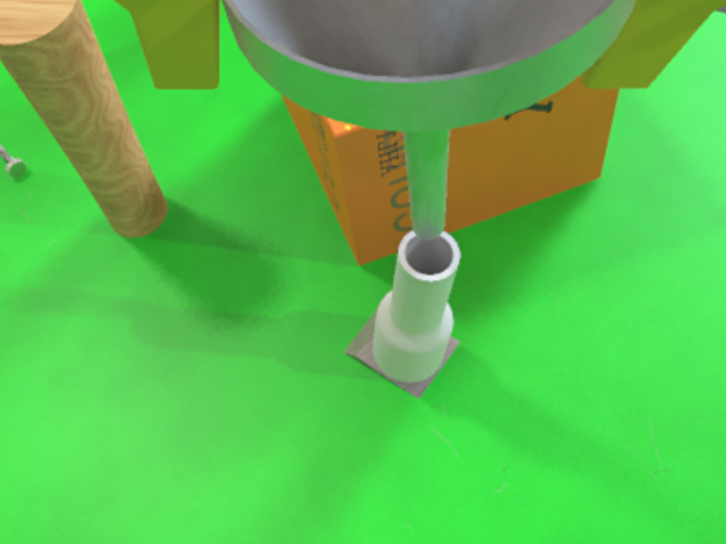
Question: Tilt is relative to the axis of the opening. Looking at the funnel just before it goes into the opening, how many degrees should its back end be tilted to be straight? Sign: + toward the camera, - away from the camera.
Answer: -2°

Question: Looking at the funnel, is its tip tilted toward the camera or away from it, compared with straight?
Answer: away

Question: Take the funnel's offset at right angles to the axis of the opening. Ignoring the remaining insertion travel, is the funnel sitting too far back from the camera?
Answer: Yes.

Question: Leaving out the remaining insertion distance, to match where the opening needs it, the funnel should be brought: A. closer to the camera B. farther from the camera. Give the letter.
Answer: A

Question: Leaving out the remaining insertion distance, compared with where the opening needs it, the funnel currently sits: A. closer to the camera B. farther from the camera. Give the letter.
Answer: B

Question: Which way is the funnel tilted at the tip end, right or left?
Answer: Right

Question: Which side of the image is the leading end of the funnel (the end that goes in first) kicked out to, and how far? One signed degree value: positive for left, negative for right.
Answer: -6°

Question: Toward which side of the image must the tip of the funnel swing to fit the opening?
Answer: Left

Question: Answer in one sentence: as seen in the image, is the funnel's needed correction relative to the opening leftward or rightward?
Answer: Its needed correction is rightward.
